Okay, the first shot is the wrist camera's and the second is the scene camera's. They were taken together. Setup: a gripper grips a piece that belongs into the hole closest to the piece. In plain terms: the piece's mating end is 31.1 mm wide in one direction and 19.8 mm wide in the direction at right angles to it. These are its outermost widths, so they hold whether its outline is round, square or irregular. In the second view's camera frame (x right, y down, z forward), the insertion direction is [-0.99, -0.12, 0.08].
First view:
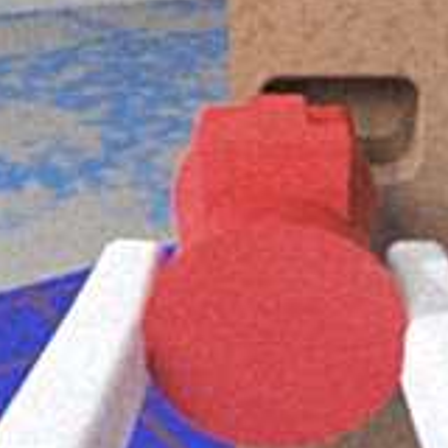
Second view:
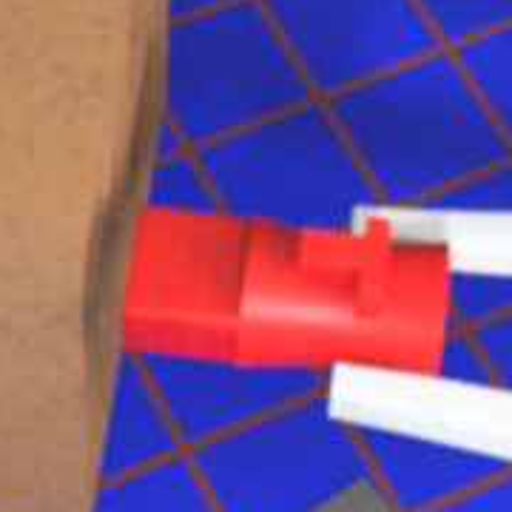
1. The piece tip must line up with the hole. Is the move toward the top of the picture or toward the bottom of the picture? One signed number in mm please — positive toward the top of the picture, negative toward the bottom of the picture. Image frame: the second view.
12.2
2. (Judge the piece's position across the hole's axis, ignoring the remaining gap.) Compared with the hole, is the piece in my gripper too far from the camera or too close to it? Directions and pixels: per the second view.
It's too close to the camera.
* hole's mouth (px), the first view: (339, 130)
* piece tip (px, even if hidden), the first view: (274, 150)
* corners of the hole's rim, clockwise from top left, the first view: (259, 78), (422, 78), (415, 179), (260, 179)
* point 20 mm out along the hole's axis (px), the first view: (345, 164)
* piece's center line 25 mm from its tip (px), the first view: (274, 198)
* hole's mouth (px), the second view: (98, 219)
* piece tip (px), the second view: (130, 275)
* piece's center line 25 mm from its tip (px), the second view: (234, 289)
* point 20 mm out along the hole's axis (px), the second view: (179, 230)
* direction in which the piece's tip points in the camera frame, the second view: [-0.99, -0.12, 0.08]
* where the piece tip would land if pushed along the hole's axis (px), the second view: (88, 269)
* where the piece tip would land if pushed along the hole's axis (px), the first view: (274, 133)
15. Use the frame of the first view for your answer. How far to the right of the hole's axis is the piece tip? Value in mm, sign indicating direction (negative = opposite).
-13.8
